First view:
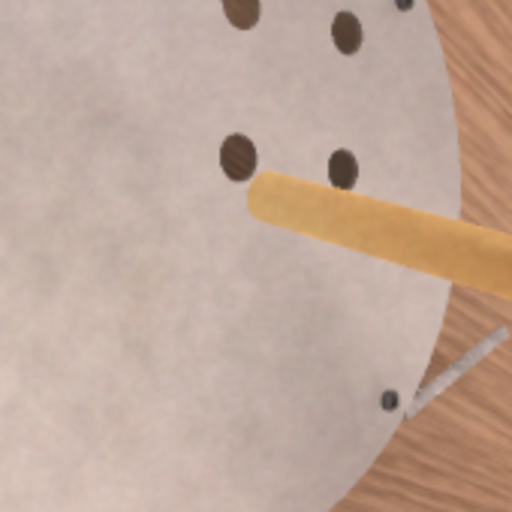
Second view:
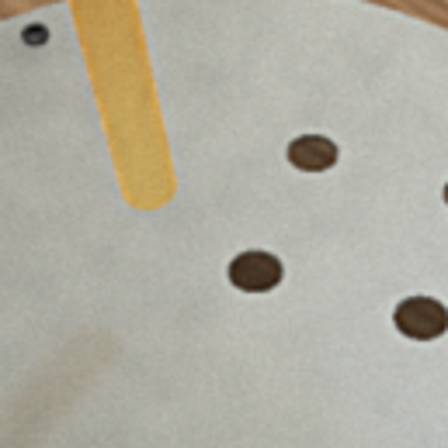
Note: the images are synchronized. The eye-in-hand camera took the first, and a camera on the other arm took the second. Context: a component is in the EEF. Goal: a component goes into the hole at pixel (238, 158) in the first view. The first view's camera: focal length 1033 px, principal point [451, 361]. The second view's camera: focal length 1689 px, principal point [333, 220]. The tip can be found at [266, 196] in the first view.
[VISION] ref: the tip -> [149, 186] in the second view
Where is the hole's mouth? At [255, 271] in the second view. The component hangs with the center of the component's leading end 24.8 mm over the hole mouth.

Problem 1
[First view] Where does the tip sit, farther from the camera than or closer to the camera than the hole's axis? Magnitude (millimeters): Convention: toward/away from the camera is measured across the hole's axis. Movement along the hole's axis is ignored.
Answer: Closer, 15.1 mm
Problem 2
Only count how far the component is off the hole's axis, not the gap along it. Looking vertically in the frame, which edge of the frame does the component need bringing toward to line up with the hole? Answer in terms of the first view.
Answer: The top edge
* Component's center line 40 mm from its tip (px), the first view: [441, 247]
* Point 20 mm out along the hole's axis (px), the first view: [309, 155]
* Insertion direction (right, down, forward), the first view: [-0.78, -0.10, 0.61]
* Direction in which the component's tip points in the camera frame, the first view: [-0.76, -0.28, 0.59]
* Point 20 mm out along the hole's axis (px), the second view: [254, 193]
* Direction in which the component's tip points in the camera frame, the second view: [0.04, 0.51, 0.86]
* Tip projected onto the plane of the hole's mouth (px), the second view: [157, 284]
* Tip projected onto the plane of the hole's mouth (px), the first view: [177, 195]
